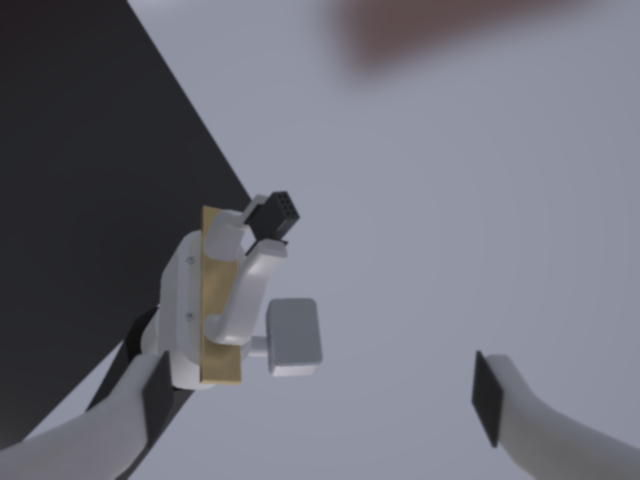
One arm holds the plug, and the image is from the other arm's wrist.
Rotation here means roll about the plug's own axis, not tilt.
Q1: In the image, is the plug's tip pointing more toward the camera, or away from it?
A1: toward
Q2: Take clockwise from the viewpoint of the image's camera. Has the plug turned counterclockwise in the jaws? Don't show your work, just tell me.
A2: yes
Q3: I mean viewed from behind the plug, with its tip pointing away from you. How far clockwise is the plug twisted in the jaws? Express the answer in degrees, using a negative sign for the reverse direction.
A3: 21
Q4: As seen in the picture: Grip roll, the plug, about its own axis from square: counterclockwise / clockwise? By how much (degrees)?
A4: counterclockwise, 21 deg
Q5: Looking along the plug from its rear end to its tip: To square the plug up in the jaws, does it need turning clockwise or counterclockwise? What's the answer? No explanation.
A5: counterclockwise
